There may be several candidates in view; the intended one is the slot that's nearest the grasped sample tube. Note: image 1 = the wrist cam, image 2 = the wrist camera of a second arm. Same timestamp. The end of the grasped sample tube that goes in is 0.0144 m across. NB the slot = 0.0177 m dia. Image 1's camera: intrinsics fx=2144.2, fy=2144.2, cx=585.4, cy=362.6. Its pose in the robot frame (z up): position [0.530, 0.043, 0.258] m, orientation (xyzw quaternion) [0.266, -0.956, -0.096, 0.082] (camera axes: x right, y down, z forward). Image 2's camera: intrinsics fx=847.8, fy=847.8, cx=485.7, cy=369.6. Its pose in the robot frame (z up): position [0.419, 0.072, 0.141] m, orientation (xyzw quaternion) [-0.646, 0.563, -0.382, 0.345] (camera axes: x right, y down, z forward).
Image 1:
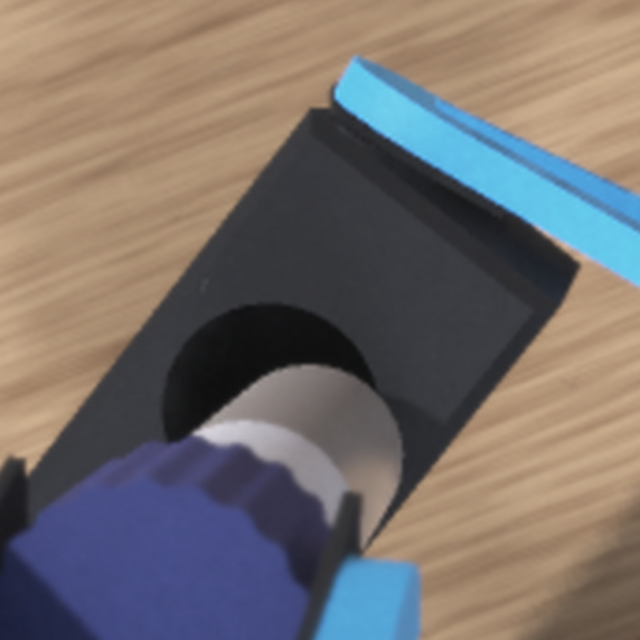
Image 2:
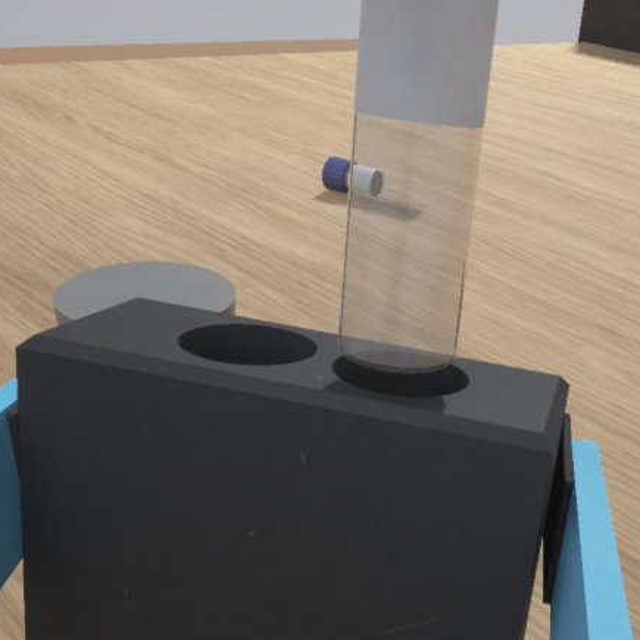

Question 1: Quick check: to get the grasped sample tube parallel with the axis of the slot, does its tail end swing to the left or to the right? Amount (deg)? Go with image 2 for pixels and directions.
1° right
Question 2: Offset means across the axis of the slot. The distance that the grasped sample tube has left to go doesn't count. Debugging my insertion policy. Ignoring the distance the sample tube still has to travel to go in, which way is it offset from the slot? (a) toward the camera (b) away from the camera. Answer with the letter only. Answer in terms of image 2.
a
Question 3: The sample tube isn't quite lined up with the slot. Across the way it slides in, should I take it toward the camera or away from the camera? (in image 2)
away
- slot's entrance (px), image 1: (270, 412)
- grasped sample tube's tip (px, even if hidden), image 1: (313, 453)
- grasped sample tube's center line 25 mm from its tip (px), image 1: (255, 520)
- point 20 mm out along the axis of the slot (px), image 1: (219, 451)
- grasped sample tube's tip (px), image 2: (397, 355)
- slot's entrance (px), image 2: (401, 372)
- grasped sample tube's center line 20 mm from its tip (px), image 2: (412, 189)
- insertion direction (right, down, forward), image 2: [-0.14, 0.94, 0.31]
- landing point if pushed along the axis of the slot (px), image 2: (393, 383)
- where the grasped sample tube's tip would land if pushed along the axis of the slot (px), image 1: (320, 446)
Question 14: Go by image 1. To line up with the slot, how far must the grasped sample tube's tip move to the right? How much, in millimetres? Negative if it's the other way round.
-4
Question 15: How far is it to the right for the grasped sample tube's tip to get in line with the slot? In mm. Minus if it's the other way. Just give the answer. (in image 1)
-4
